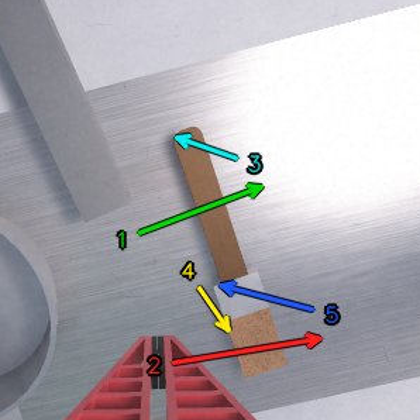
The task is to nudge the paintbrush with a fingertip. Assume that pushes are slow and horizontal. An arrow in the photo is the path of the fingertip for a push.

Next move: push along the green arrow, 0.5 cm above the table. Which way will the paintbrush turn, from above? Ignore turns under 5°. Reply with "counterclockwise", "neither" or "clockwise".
clockwise

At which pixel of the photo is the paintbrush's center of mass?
(231, 269)

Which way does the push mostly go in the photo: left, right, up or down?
right
